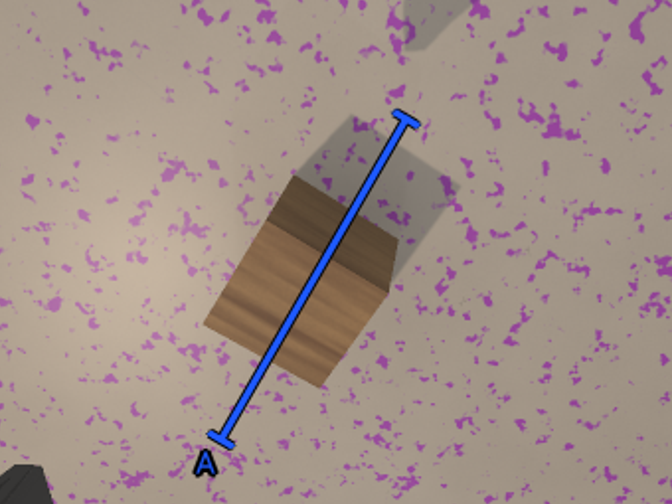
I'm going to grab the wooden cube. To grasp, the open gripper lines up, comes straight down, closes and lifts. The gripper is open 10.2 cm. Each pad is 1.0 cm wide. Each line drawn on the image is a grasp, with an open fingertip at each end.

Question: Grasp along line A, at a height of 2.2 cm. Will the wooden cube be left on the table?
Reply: No.
